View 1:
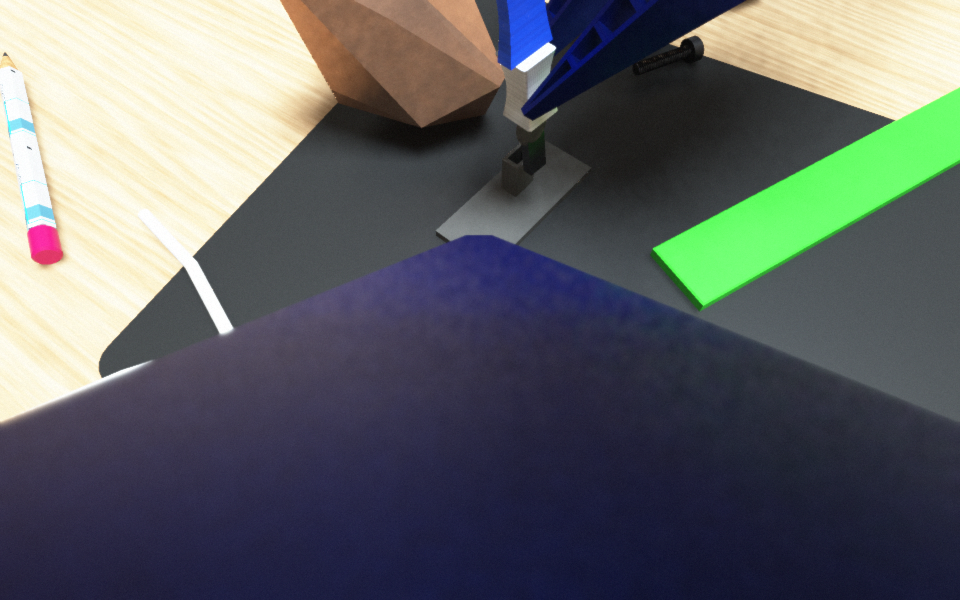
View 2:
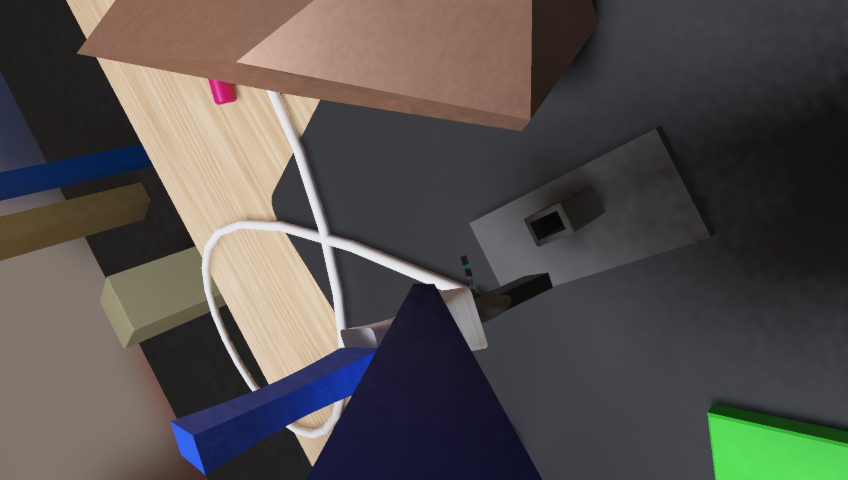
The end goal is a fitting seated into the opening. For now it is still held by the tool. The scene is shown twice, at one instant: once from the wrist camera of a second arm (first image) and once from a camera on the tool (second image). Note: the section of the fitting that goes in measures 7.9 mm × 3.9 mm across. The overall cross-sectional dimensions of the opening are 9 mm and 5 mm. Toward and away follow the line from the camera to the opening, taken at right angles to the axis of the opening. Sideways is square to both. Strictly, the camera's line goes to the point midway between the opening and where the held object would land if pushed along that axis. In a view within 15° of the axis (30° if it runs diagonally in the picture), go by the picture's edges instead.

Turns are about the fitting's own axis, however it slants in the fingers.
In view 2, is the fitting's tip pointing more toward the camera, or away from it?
away

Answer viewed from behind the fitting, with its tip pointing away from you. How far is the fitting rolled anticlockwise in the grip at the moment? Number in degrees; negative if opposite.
+28.0

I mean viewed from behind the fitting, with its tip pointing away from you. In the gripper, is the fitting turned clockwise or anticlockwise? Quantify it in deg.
anticlockwise, 28.0°

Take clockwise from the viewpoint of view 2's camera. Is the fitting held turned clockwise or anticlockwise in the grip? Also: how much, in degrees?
anticlockwise, 28.0°
